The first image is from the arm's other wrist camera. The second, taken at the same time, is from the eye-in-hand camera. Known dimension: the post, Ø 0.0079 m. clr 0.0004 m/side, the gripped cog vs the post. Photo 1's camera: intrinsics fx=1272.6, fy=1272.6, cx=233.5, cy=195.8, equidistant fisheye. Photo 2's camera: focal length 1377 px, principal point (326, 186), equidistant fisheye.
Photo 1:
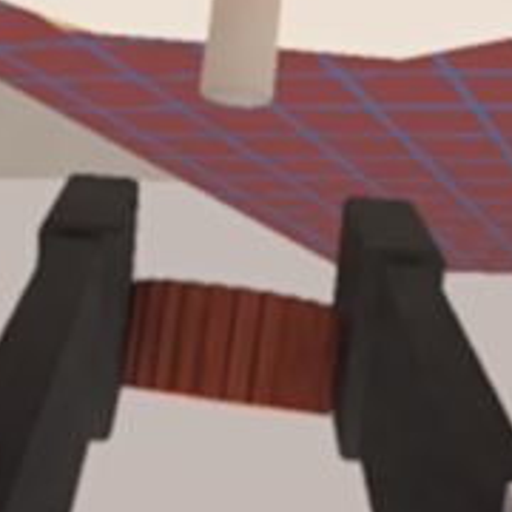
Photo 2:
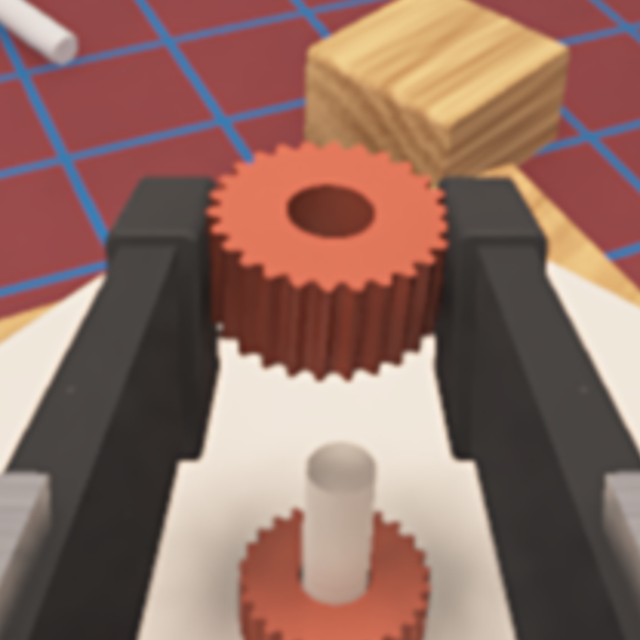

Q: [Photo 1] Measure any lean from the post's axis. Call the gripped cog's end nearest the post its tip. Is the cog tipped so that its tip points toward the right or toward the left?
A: Its tip points toward the right.
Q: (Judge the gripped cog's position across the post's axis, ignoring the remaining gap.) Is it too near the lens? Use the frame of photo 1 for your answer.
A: No
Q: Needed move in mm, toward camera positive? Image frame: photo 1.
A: 4 mm
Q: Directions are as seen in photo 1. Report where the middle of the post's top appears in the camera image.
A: (236, 95)
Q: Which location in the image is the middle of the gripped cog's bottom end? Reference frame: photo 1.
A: (237, 296)
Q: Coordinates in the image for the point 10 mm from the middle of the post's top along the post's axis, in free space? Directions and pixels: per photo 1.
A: (226, 184)
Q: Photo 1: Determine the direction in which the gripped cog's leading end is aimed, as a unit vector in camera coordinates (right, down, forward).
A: [0.14, -0.98, 0.17]
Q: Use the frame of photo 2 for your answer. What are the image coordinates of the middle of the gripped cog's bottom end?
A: (323, 301)
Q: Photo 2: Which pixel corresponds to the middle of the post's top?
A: (341, 467)
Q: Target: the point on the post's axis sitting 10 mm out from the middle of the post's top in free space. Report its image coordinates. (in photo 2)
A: (344, 406)
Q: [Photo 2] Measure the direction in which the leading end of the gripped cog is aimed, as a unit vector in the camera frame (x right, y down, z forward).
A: [-0.06, 0.80, 0.59]
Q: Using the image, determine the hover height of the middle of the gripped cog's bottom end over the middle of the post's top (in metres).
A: 0.022 m
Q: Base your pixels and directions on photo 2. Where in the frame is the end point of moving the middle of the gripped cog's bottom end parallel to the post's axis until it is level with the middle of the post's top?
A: (317, 442)
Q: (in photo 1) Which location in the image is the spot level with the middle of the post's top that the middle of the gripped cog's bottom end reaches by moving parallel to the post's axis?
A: (257, 107)
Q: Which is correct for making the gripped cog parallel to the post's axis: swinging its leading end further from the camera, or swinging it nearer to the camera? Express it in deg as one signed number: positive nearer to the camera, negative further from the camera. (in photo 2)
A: -1
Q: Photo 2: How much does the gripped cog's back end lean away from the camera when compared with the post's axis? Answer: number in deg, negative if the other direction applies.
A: 1
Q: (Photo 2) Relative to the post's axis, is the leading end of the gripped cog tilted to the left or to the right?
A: Left
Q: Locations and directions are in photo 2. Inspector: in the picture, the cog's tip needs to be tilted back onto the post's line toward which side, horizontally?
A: Right
